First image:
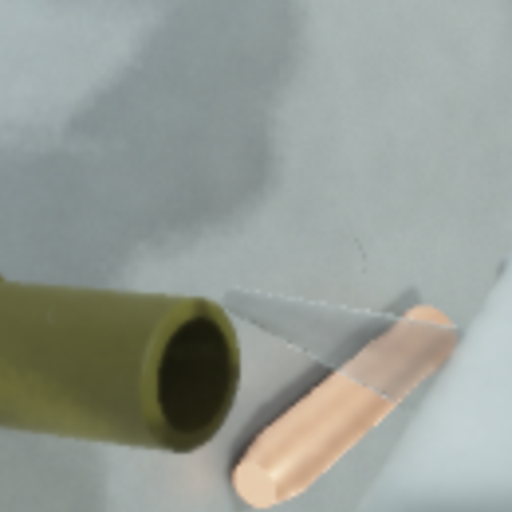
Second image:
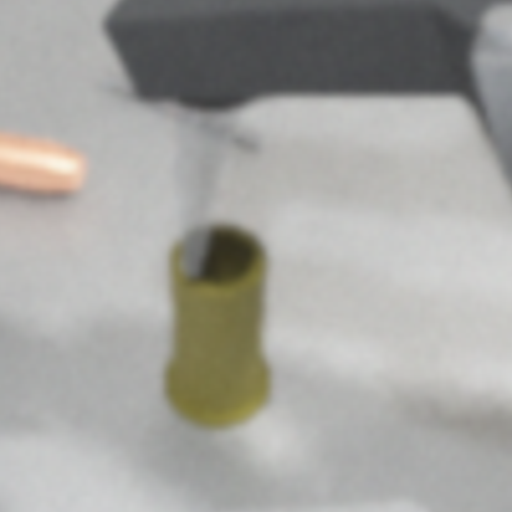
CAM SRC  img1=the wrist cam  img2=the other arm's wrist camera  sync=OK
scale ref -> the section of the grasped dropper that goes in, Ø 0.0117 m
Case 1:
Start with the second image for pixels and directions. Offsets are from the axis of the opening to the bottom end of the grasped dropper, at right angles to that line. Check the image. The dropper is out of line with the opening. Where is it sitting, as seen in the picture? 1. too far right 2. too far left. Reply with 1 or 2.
2
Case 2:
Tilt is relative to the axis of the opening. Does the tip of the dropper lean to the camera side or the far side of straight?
It leans to the camera side, by 13°.
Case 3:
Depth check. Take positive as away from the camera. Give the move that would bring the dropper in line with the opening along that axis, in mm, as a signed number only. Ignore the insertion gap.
+7.2
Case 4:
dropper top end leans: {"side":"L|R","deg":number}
{"side":"R","deg":5}
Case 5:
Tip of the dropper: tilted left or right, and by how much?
Left by 5°
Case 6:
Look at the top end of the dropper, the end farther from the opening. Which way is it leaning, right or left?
Right
